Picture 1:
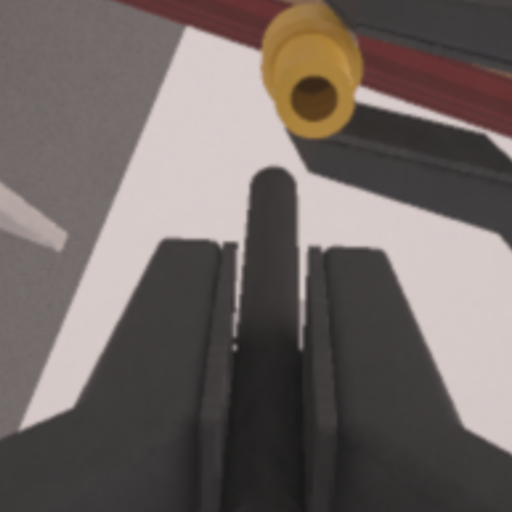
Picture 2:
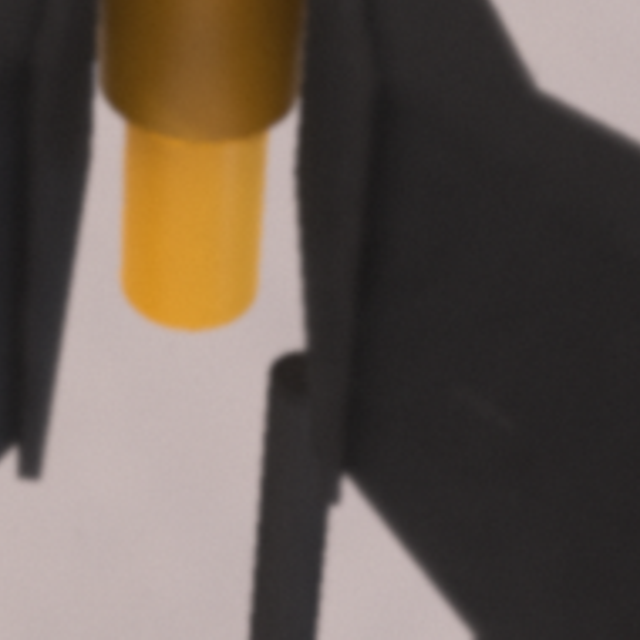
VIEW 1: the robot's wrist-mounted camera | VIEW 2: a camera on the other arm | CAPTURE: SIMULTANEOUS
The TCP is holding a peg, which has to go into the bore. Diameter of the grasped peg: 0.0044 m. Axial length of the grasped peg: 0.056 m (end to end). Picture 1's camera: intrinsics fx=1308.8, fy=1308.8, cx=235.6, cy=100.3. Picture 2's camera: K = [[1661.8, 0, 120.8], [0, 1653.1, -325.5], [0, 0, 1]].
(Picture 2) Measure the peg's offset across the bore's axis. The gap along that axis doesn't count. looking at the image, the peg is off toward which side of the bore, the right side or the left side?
the right side
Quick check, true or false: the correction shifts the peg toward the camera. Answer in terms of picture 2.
True
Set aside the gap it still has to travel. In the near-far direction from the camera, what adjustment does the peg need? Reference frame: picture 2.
Move it nearer the camera.
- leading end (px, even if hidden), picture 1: (273, 187)
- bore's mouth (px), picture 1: (314, 98)
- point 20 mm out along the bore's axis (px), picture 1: (319, 156)
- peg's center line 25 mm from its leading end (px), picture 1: (270, 290)
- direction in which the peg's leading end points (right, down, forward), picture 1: [0.04, -0.23, 0.97]
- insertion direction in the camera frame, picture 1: [0.04, -0.23, 0.97]
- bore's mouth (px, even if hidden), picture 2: (189, 279)
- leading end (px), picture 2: (305, 373)
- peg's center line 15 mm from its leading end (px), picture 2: (289, 553)
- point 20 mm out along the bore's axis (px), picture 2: (176, 534)
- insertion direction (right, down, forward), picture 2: [0.02, -0.92, -0.39]
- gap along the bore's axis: 0.83 cm
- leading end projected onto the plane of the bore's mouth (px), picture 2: (314, 263)
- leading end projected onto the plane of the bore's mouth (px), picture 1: (274, 161)
